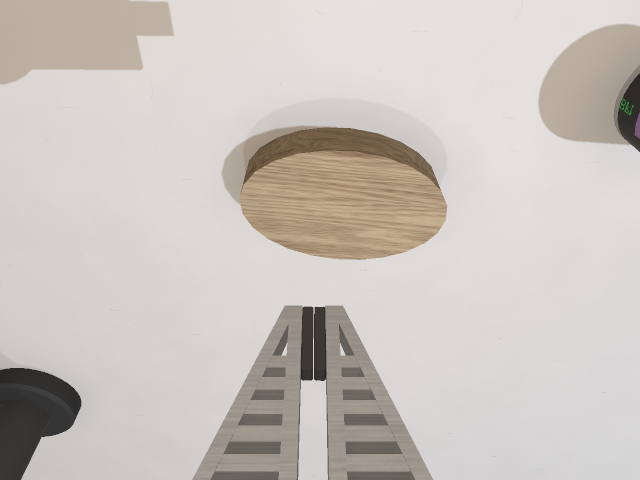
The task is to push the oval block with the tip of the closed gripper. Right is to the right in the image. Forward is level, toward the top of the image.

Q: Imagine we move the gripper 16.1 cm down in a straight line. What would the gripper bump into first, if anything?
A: Nothing
